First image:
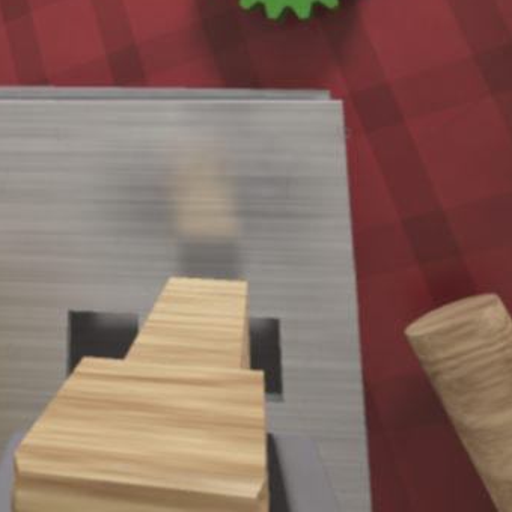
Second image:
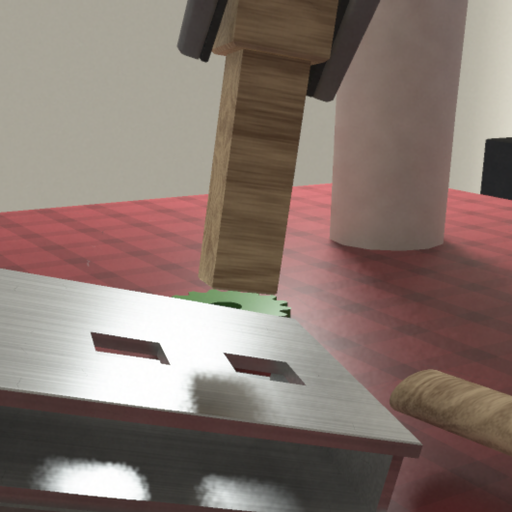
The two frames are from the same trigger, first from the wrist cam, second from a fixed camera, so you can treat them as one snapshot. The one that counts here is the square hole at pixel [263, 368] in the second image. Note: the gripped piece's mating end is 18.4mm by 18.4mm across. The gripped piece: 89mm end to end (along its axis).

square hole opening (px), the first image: (244, 358)
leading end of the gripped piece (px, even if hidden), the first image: (209, 322)
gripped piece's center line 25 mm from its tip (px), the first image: (198, 364)
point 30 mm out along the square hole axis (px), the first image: (251, 430)
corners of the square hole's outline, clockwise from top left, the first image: (205, 315), (279, 318), (283, 403), (207, 399)
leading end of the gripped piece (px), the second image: (236, 287)
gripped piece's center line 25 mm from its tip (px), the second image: (248, 197)
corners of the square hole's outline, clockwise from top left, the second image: (222, 352), (286, 362), (306, 385), (238, 375)
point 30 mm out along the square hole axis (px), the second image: (290, 262)
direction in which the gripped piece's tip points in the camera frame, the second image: [-0.14, 0.97, 0.22]
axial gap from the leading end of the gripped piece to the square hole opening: 17.8 mm
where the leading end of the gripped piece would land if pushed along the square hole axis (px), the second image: (222, 346)
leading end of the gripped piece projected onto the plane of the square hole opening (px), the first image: (209, 292)
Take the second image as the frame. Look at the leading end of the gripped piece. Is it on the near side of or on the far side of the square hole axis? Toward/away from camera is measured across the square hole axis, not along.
far side
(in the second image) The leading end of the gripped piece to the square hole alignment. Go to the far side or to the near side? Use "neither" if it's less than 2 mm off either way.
near side
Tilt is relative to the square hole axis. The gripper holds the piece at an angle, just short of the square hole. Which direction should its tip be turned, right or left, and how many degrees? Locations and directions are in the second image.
Left, 6 degrees
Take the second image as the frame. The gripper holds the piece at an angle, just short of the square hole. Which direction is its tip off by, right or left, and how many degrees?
Right, 6 degrees
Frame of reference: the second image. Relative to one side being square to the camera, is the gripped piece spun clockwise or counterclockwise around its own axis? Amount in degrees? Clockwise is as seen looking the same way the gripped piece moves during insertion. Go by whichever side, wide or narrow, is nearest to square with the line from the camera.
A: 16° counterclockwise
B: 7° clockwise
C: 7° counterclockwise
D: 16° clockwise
A
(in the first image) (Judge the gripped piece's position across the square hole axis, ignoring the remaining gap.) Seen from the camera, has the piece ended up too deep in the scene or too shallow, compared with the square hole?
Too shallow
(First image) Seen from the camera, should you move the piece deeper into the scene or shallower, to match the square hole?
Deeper
